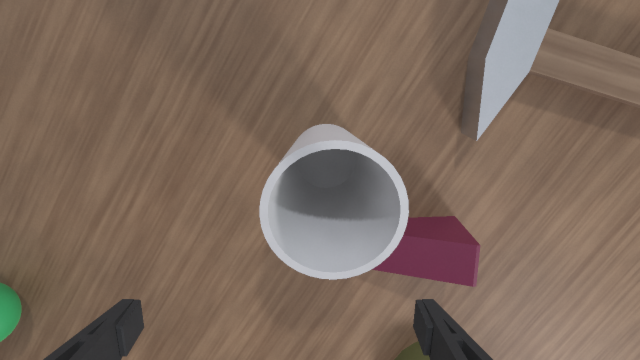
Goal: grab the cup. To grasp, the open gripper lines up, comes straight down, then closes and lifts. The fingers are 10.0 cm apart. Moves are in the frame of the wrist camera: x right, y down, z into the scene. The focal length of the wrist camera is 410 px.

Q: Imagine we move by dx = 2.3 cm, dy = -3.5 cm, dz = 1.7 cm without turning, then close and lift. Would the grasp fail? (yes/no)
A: yes

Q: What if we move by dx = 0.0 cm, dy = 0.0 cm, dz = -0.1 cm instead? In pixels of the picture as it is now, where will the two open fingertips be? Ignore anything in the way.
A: [141, 314] and [414, 313]

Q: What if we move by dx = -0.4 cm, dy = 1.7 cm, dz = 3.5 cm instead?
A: [168, 325] and [388, 325]

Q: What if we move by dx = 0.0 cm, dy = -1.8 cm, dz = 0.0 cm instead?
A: [141, 264] and [412, 265]

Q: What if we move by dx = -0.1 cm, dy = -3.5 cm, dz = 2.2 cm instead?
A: [162, 214] and [399, 215]

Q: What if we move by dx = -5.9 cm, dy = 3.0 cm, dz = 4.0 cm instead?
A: [53, 350] and [269, 349]

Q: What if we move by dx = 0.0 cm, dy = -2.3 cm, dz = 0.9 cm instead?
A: [153, 246] and [408, 247]
